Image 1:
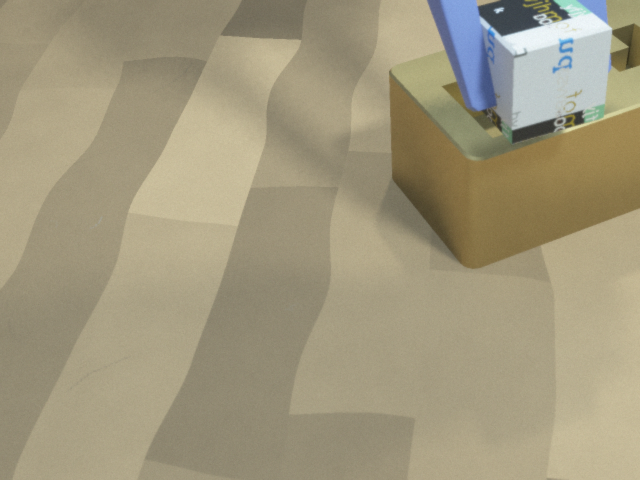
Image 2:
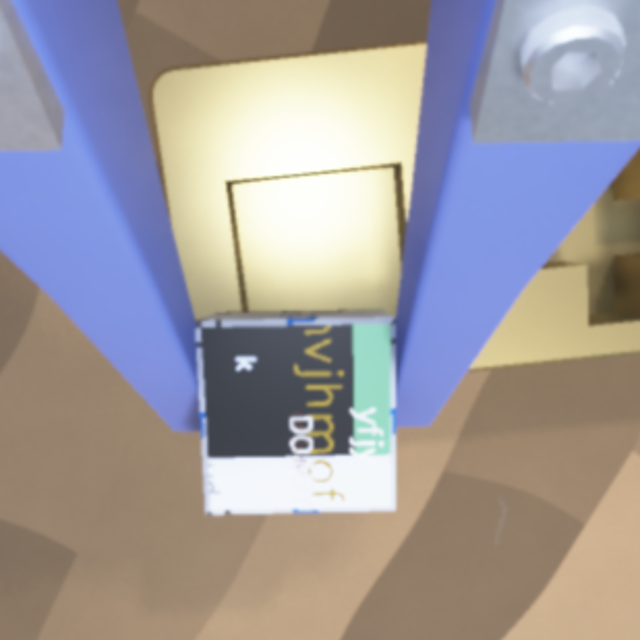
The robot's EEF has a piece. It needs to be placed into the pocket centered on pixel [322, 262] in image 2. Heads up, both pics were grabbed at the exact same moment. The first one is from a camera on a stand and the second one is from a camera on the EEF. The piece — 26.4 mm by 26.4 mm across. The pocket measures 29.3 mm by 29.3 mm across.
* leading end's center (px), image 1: (533, 108)
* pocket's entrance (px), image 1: (510, 96)
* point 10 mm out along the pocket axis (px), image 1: (512, 67)
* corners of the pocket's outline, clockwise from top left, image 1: (441, 86), (526, 59), (582, 107), (492, 137)
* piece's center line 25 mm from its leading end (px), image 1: (537, 24)
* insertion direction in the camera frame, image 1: [0.07, 0.73, 0.67]
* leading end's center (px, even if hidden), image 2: (302, 392)
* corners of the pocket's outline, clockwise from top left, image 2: (224, 180), (402, 161), (415, 340), (247, 357)
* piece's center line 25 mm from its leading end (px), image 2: (298, 416)
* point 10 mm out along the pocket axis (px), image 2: (323, 265)
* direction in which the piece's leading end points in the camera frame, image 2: [-0.02, -0.24, 0.97]
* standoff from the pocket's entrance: 10 mm
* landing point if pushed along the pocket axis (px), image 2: (302, 381)
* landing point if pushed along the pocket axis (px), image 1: (530, 138)
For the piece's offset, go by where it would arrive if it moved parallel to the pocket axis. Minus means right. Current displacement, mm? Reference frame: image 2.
4 mm
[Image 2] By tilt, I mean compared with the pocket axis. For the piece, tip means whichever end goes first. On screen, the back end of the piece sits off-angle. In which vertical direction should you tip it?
Down
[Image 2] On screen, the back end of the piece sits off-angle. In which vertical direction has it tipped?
Up
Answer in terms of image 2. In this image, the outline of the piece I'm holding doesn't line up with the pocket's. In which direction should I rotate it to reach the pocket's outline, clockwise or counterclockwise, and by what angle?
Counterclockwise, 5°.
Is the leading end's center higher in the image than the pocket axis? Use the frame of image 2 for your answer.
no
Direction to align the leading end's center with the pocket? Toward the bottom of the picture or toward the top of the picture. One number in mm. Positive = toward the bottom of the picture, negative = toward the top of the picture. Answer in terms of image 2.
-20
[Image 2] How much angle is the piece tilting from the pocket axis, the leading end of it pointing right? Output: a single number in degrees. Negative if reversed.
1
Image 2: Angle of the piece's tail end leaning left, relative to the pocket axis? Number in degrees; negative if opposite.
1
